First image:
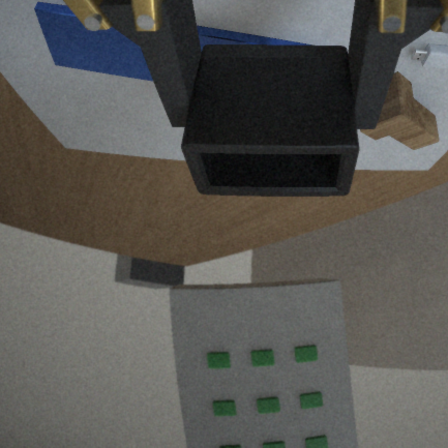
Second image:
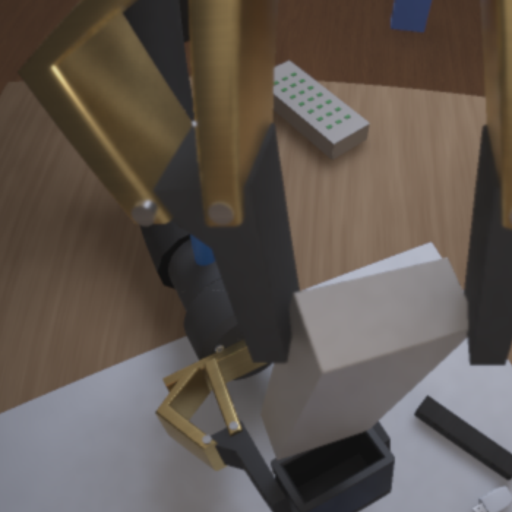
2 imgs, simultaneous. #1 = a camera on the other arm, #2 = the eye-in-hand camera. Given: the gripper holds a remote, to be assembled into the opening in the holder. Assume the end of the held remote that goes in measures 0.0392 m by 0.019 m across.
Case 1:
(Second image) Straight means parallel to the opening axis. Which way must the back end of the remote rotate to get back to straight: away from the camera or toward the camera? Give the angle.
Away from the camera, 15°
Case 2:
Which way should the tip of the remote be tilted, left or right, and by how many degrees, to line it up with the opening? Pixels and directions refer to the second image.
Right, 11 degrees
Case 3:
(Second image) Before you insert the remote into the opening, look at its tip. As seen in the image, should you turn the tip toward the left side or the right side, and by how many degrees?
The right side, 11 degrees
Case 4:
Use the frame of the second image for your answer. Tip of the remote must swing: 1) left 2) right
2
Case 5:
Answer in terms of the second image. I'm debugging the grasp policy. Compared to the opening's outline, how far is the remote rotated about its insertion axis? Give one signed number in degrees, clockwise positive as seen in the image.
9°
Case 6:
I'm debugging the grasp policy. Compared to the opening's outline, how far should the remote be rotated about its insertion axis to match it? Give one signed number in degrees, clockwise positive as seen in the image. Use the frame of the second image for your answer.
-9°
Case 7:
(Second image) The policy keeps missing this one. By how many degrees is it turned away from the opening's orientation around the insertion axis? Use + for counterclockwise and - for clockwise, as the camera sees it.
-9°
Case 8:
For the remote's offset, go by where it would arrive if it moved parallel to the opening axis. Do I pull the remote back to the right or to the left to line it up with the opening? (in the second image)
right
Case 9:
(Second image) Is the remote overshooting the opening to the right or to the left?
left
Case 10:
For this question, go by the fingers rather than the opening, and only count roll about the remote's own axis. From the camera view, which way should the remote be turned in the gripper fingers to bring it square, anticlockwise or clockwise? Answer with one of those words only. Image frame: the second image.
clockwise
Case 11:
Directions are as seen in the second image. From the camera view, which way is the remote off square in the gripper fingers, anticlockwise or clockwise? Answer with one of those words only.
anticlockwise
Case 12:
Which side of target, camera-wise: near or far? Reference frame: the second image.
Far.
